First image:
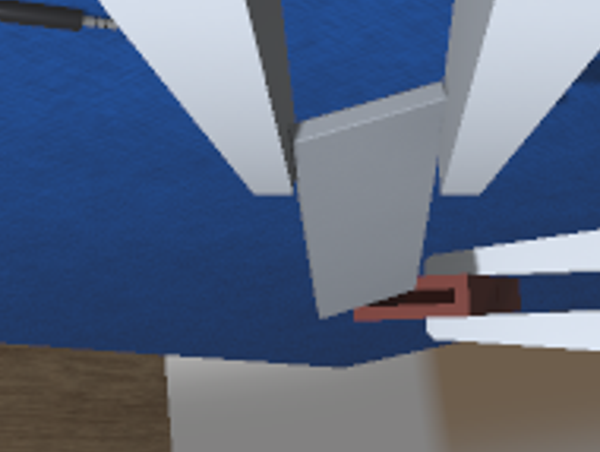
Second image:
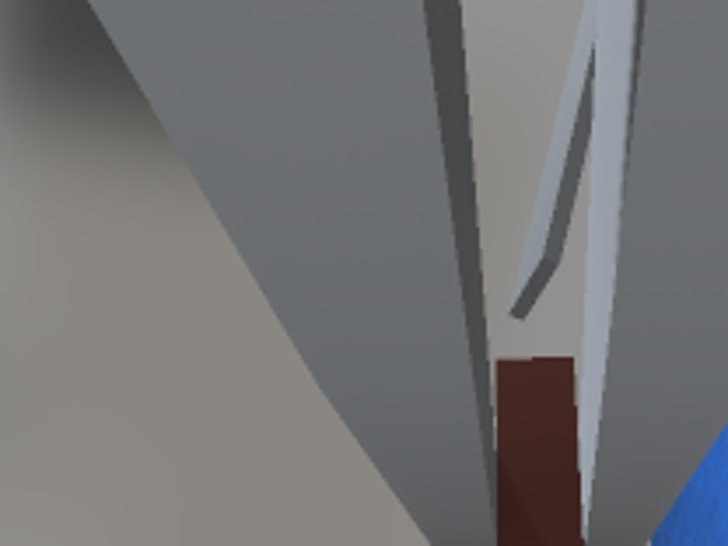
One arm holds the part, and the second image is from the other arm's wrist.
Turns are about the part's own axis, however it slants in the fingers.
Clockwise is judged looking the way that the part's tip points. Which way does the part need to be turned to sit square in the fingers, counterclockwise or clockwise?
clockwise
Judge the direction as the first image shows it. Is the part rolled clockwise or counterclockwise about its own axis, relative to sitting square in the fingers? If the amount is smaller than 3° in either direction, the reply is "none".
counterclockwise
